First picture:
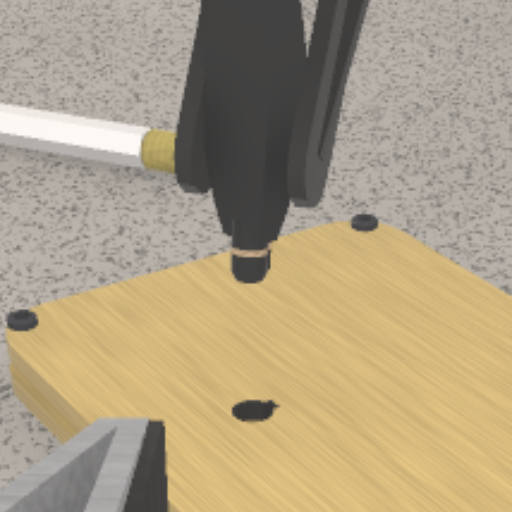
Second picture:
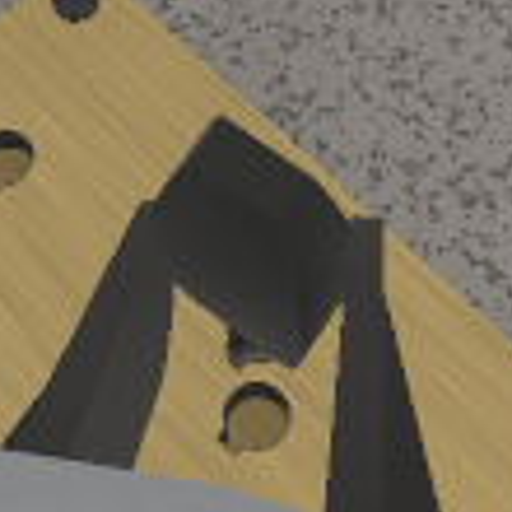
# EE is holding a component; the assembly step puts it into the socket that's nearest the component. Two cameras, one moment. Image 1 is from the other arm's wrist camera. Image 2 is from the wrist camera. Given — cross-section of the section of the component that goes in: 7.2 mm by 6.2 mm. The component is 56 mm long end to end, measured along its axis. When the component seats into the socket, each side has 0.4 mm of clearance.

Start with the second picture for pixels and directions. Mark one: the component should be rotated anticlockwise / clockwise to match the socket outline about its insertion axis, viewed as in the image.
clockwise
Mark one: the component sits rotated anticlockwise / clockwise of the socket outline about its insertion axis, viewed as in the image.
anticlockwise
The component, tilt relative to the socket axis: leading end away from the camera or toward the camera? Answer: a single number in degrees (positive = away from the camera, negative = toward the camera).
10
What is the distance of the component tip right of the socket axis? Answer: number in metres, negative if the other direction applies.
0.0005
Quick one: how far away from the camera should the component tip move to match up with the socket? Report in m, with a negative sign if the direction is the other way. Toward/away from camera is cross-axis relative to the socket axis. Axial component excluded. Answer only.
0.0016
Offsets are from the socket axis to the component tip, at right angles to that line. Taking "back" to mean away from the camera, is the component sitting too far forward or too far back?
too far forward
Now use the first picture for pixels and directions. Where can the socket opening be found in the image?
(252, 411)
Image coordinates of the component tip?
(249, 279)
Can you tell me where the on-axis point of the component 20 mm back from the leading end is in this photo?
(251, 162)
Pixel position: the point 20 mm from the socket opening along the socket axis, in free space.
(250, 311)
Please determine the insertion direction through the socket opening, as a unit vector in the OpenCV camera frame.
[-0.02, 0.84, 0.53]
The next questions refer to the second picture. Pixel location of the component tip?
(258, 334)
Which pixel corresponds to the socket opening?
(256, 415)
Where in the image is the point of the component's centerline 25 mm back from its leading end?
(255, 271)
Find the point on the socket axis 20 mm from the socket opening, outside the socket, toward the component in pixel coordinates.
(253, 340)
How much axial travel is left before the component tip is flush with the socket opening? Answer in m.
0.0253 m
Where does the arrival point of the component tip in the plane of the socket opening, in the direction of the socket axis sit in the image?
(261, 430)
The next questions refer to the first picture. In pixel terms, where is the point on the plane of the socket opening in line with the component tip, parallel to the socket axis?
(251, 405)
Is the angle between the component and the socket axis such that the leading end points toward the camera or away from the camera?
toward
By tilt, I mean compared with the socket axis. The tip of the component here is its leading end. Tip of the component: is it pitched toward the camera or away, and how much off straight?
Toward, 10°
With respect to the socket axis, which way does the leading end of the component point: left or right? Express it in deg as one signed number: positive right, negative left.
-2
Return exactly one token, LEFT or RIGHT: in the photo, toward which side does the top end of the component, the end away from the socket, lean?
RIGHT
